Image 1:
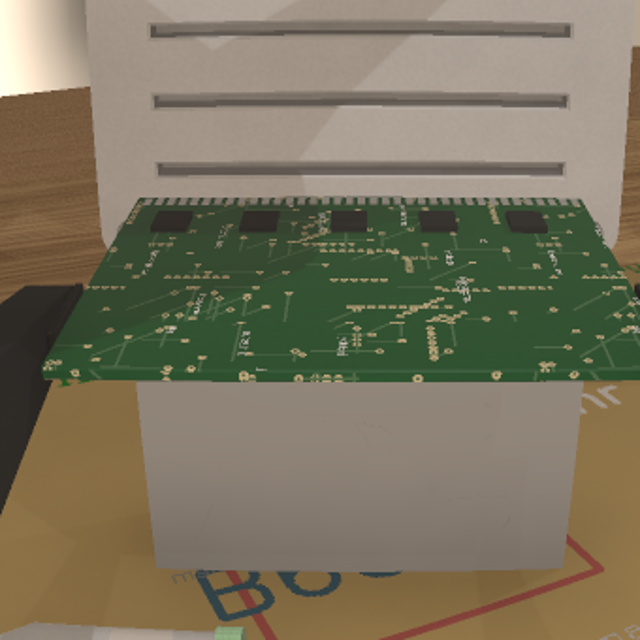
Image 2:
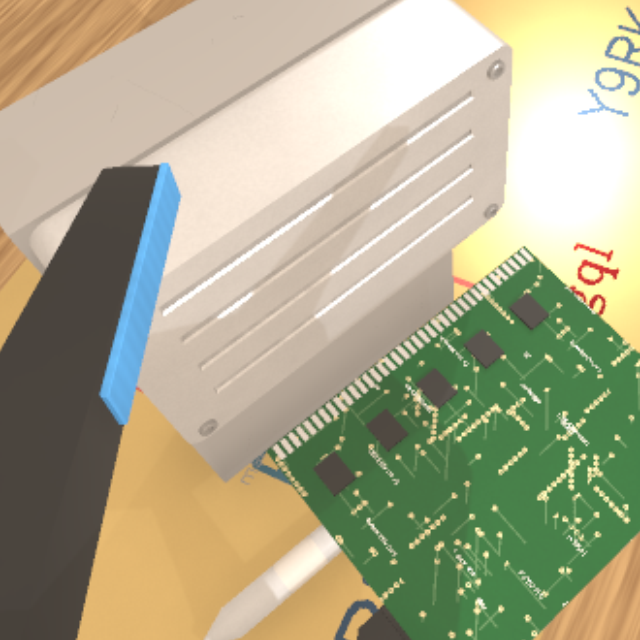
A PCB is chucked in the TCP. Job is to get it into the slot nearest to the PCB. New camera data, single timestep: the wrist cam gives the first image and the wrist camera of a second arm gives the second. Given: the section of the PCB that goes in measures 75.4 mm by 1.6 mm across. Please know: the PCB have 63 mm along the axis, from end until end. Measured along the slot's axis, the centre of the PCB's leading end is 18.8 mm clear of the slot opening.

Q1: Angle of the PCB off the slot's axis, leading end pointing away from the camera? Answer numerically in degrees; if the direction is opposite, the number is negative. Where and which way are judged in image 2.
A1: -0.5
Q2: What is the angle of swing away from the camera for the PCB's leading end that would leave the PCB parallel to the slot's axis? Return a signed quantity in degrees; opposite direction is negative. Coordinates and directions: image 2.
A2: 0.5
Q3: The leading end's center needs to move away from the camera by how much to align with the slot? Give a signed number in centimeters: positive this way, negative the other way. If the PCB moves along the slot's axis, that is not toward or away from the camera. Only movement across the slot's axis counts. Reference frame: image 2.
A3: 0.00
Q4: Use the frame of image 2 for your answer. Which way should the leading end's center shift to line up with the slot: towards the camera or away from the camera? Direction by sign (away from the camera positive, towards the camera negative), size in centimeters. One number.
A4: 0.00
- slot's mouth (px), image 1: [360, 169]
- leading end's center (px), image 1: [359, 201]
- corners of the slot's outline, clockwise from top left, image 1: [161, 164], [558, 164], [558, 176], [162, 176]
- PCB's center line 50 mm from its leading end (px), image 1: [359, 328]
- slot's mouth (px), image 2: [352, 287]
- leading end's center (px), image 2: [403, 342]
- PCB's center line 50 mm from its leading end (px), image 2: [559, 512]
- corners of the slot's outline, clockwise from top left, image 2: [219, 384], [469, 196], [469, 202], [221, 388]
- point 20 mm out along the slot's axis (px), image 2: [407, 345]
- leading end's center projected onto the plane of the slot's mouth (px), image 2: [352, 287]
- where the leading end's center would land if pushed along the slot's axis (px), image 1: [359, 169]
